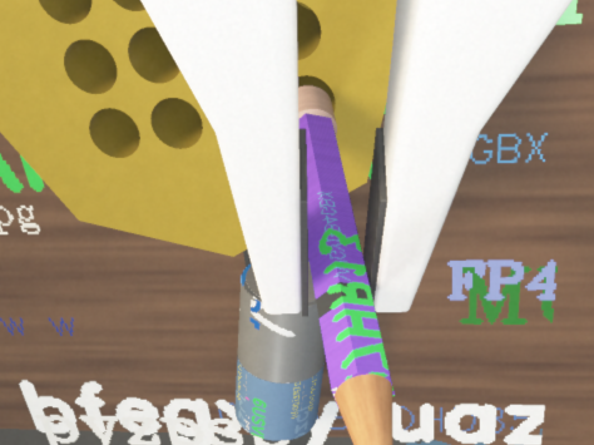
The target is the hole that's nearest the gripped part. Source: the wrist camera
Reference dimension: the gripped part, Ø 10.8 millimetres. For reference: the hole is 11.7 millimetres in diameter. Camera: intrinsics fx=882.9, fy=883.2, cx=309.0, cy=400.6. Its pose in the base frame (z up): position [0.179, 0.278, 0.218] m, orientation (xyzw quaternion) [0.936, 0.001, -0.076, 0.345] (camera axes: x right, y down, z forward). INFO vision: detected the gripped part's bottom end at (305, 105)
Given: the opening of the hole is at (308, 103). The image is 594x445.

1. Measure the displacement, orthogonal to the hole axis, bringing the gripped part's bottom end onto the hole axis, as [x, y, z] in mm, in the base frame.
[0.3, -0.1, 0.0]

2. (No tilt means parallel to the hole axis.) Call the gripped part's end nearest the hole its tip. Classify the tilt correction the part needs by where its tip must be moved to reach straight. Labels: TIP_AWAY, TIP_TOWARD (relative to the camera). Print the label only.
TIP_AWAY

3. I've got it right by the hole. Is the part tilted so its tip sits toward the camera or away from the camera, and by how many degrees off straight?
Tip toward the camera, 7°

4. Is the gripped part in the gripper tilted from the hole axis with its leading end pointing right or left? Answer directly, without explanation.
Left

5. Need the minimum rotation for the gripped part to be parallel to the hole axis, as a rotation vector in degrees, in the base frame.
[-13, -14, 0]

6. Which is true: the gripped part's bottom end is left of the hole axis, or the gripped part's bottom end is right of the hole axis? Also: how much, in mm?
0 mm

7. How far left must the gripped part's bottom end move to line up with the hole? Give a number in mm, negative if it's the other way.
0

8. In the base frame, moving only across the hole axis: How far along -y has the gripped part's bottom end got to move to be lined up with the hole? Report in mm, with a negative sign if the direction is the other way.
0

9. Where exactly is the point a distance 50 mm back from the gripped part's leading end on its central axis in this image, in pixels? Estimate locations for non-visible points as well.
(339, 273)

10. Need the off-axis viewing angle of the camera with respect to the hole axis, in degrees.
23 degrees

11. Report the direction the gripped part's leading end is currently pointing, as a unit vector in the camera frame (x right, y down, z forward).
[-0.12, -0.79, 0.59]

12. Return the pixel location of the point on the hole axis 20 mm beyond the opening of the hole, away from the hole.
(293, 143)

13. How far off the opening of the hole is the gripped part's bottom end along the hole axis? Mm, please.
2 mm

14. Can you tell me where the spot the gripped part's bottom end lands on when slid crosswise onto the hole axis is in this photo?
(306, 106)

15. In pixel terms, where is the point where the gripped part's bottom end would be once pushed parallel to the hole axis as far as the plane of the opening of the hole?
(306, 102)
